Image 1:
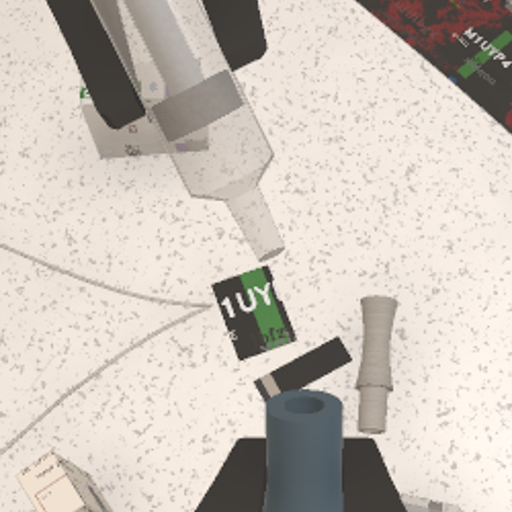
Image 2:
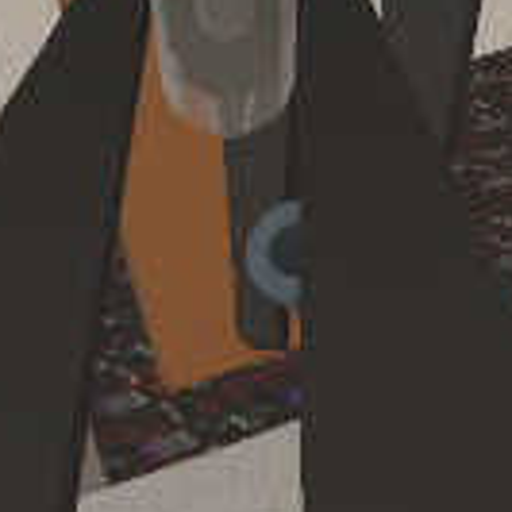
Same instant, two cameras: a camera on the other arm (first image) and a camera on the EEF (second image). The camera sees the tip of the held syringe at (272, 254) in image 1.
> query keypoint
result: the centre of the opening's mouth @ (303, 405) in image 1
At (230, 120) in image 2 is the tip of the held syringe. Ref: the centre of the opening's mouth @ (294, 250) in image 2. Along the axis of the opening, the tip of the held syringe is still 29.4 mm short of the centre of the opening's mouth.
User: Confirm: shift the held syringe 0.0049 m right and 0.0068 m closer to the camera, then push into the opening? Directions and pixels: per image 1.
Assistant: No. That move goes the wrong way. Tilt the held syringe's rear end 25 degrees right, pivoting on its leading end. Shift the held syringe 0.0049 m right and 0.0068 m farther from the camera. Then slide it straight in.
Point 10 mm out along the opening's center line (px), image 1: (303, 352)
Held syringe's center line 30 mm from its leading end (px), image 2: (224, 11)
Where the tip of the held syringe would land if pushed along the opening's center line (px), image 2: (329, 197)
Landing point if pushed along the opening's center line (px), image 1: (275, 422)
